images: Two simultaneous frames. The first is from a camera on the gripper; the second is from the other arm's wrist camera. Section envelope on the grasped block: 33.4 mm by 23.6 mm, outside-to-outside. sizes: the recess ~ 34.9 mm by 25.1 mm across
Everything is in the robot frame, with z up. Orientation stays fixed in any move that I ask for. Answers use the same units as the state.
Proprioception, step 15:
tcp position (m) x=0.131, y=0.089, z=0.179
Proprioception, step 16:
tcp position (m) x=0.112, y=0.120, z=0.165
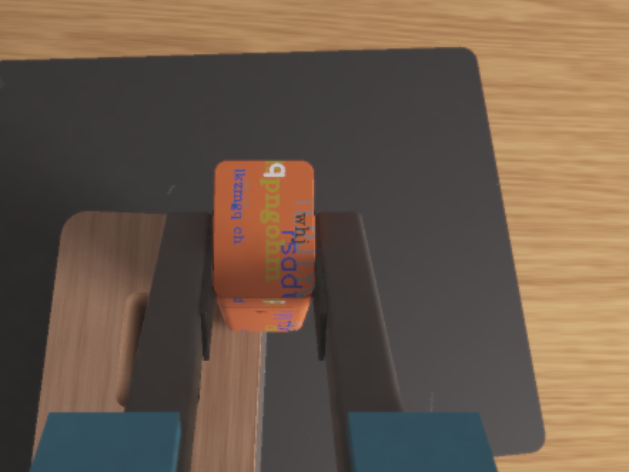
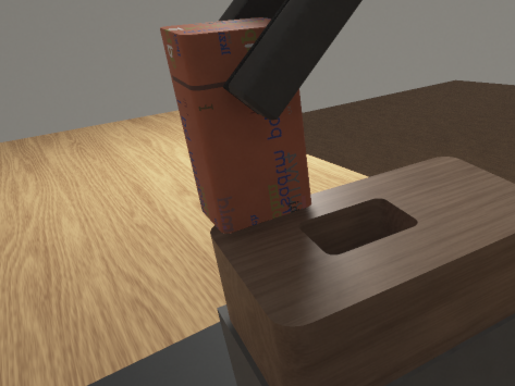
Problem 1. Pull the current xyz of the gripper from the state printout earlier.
x=0.112, y=0.120, z=0.165
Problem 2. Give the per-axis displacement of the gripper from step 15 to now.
x=-0.019, y=0.031, z=-0.014
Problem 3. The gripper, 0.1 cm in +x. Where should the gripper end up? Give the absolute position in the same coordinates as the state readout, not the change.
x=0.113, y=0.120, z=0.165
